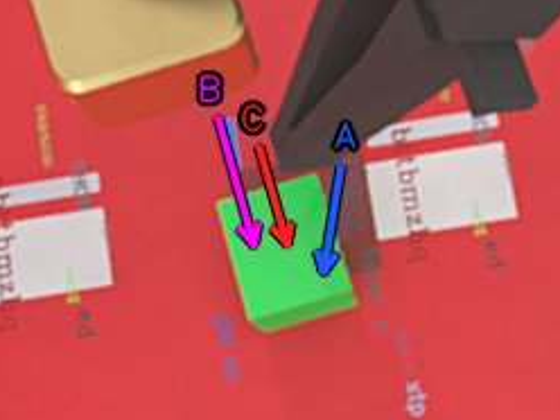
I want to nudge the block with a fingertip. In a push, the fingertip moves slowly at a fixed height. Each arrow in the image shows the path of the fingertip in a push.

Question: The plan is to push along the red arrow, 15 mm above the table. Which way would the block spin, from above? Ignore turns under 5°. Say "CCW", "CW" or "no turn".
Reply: no turn
